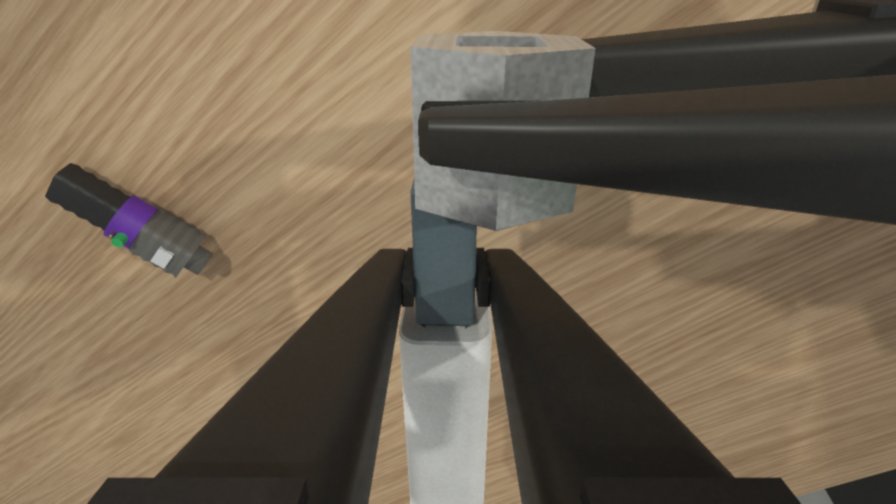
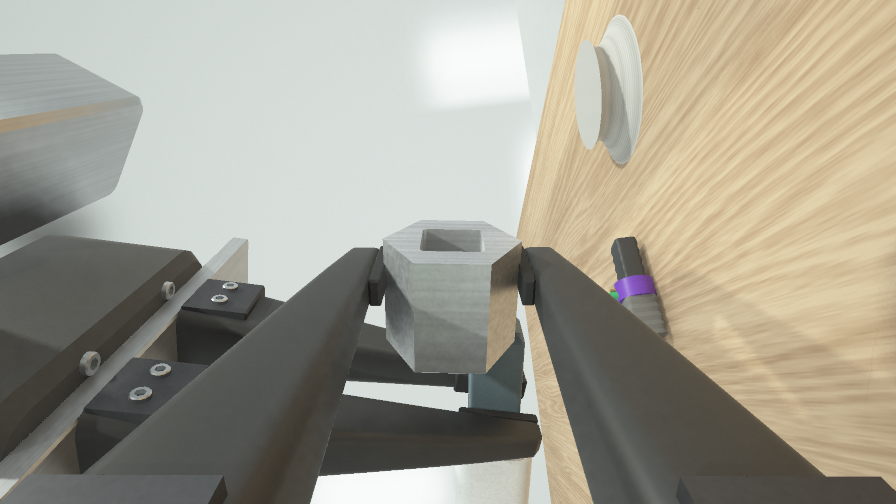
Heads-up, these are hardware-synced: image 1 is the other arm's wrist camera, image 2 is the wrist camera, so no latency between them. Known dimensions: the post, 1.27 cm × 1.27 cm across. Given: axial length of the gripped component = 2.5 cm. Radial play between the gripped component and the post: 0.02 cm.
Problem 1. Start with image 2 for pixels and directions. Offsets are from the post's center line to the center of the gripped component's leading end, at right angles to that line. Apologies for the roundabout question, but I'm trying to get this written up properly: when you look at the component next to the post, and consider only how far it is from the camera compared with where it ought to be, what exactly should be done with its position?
Move it farther from the camera
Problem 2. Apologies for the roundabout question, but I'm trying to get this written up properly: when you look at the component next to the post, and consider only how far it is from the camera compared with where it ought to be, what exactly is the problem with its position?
It's too close to the camera
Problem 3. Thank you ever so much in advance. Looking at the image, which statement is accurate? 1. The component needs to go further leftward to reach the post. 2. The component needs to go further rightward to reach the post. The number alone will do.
2
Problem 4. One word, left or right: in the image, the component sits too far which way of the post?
left
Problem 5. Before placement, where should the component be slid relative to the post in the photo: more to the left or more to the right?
It should be slid more to the right.
